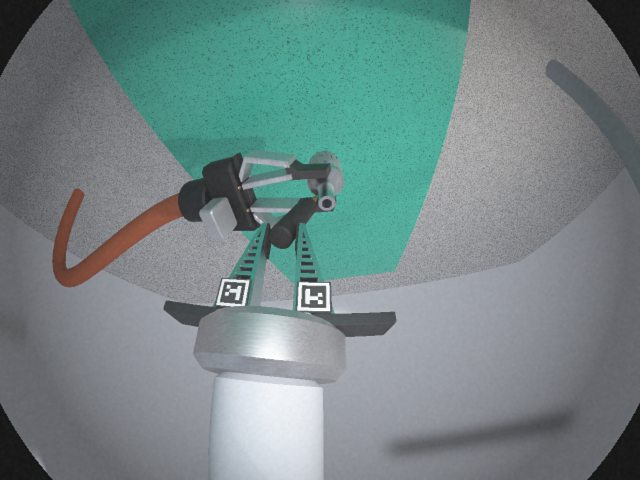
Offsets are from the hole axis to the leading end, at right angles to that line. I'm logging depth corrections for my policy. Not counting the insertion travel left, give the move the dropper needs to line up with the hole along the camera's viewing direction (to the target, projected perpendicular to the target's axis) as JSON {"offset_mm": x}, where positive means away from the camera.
{"offset_mm": 10.6}
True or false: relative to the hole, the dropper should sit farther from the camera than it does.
True
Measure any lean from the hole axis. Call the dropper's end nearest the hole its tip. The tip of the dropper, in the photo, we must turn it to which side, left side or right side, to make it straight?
left
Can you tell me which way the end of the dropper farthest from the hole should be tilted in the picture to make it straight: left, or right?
Right
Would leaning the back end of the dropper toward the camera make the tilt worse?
Yes
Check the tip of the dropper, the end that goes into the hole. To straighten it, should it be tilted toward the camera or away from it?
Toward the camera
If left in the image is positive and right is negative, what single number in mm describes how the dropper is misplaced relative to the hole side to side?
+9.8 mm
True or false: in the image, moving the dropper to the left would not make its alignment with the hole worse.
False
